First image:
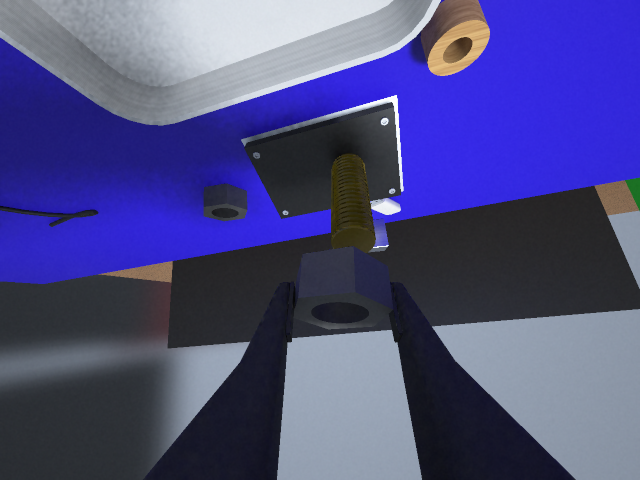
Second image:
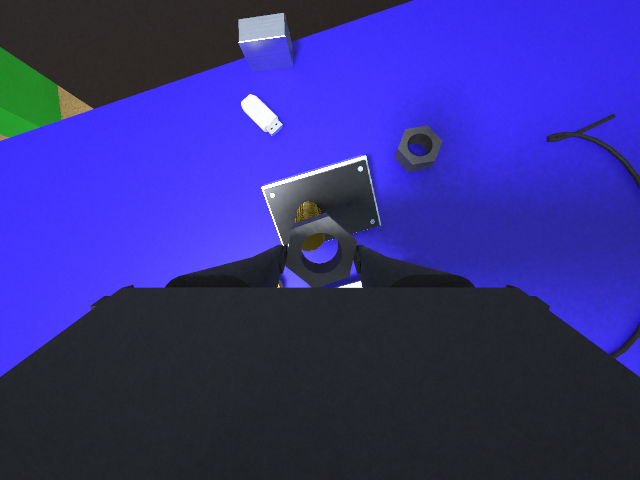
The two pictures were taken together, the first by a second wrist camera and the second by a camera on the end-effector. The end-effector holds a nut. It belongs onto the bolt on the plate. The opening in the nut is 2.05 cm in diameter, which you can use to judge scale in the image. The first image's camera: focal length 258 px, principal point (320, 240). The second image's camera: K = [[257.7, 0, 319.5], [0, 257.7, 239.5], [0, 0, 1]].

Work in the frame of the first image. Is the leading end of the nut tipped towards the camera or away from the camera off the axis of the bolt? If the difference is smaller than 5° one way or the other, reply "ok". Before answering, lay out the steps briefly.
If it were straight, the nut would be seen about 53° from end-on
It's seen about 61° from end-on
Its back end leans 61 - 53 = 8° away from the camera, so its leading end points towards the camera
Final answer: Towards
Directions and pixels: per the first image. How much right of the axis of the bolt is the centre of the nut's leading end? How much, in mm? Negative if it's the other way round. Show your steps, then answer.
Leading end at (339, 271), bolt at (353, 243)
Gap along the axis ≈ 15.4 mm
Pushed straight on, it lands at (339, 242)
Its miss has a component of 13.9 px left
Scale that way ≈ 2.32 px/mm
Offset = 13.9 / 2.32 = 6.0 mm
Final answer: -6.0
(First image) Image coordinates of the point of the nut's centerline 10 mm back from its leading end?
(339, 295)
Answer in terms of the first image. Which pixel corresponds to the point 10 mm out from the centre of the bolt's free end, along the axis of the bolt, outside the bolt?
(354, 261)
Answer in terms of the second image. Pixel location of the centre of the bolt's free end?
(308, 236)
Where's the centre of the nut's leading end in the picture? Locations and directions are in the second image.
(319, 245)
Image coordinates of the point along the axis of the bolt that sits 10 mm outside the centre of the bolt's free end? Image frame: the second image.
(308, 242)
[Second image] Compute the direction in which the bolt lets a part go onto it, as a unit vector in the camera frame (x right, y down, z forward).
[-0.04, -0.33, 0.94]
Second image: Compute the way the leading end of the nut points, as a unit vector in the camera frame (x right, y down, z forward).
[-0.05, -0.21, 0.98]
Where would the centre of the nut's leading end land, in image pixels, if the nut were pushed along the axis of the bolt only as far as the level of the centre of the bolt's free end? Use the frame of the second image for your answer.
(318, 236)
